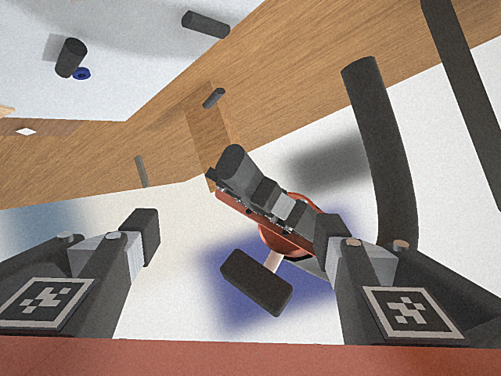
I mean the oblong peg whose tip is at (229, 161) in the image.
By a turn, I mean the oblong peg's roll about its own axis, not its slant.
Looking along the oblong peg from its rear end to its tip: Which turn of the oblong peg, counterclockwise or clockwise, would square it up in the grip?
Counterclockwise

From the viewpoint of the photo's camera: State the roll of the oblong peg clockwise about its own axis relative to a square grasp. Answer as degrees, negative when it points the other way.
-3

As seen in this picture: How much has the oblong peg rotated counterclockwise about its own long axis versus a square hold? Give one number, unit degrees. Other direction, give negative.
3
